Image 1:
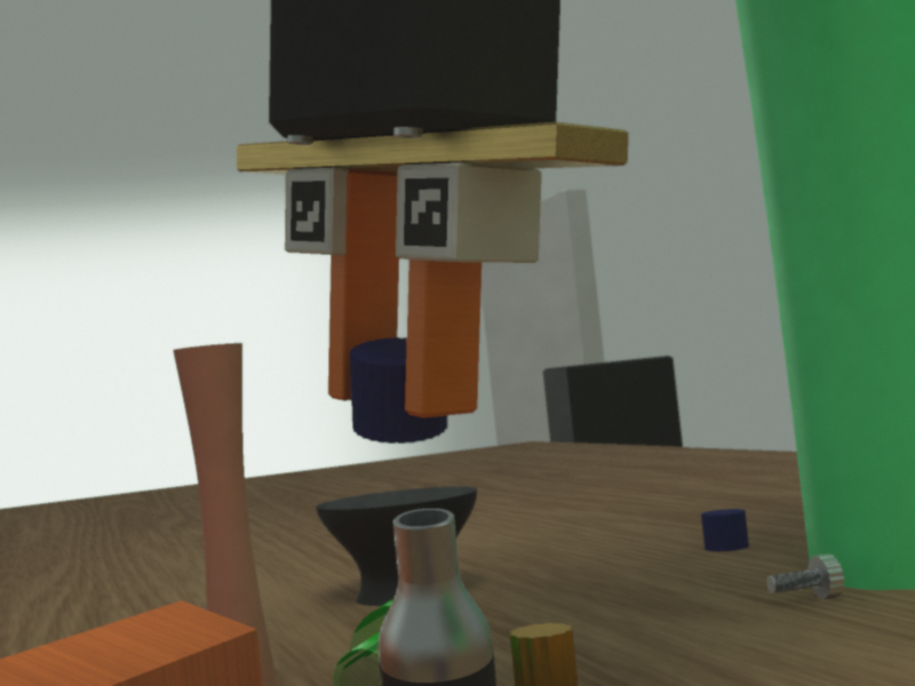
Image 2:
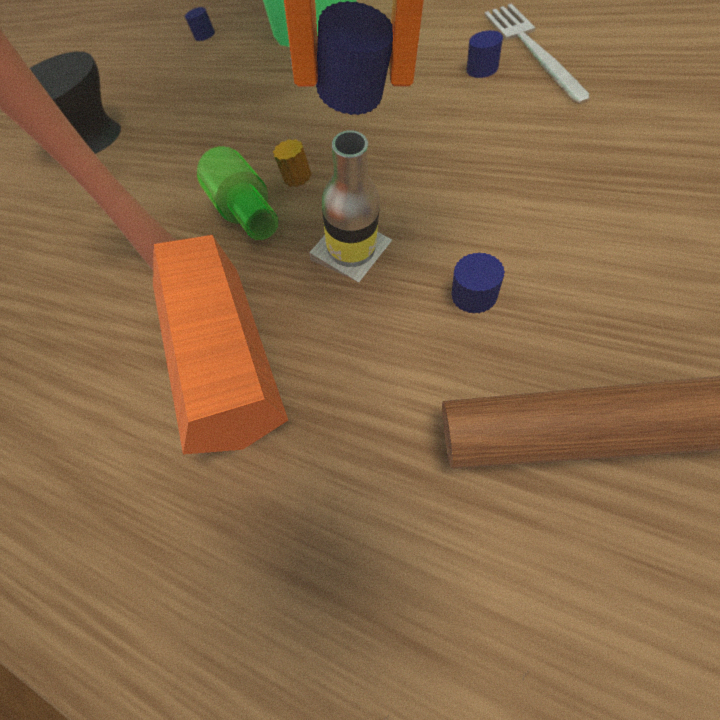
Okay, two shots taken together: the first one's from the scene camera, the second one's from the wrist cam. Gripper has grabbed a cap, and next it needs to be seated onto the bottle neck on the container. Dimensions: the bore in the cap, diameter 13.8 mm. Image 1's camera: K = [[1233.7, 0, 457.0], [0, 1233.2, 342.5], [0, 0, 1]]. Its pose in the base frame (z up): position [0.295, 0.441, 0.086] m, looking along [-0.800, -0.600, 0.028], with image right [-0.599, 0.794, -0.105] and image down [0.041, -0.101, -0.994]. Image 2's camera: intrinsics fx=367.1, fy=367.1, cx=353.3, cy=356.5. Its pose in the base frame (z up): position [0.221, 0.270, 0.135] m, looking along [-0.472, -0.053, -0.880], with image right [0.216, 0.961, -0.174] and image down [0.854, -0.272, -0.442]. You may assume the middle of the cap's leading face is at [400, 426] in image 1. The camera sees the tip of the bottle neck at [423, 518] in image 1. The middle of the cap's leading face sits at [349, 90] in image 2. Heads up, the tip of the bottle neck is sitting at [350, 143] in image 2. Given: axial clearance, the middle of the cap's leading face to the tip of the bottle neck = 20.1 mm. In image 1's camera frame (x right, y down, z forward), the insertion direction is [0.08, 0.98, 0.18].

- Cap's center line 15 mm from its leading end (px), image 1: [398, 353]
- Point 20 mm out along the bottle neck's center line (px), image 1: [414, 422]
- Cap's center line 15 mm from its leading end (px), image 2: [356, 29]
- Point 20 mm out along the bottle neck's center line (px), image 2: [349, 81]
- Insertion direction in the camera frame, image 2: [0.00, 0.34, 0.94]
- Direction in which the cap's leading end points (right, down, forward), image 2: [-0.13, 0.32, 0.94]
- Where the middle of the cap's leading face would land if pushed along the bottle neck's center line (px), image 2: [350, 151]
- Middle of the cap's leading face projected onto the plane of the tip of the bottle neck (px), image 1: [409, 523]
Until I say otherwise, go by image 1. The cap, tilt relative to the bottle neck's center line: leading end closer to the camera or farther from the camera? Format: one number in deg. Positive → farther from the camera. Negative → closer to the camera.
6
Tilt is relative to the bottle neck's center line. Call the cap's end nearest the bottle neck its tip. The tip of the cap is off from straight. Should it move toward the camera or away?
toward
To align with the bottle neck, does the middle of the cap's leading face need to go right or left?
Right
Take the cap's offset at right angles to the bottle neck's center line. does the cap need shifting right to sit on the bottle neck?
yes
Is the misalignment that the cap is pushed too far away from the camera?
No
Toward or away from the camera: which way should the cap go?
Away from the camera
